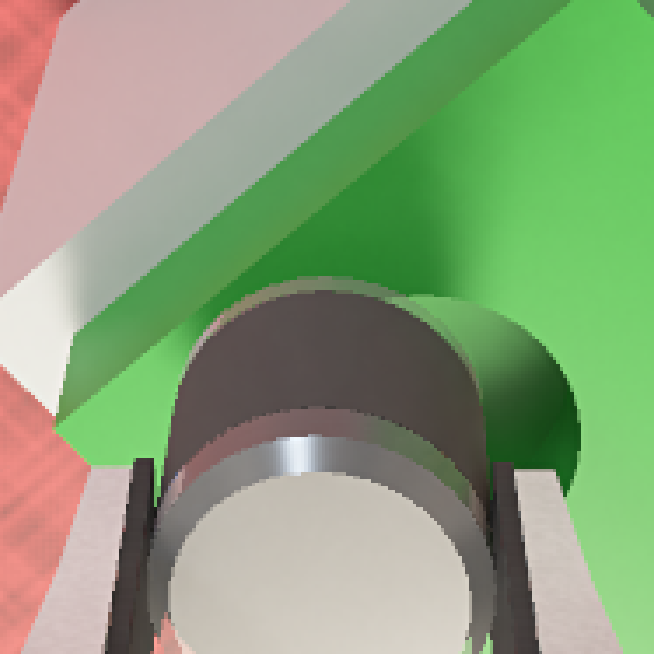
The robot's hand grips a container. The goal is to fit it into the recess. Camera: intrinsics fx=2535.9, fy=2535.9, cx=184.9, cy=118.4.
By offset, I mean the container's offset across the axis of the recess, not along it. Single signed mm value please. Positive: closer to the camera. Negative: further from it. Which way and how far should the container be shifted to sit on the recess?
-6.9

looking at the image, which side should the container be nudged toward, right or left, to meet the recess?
right

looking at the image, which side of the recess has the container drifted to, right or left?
left
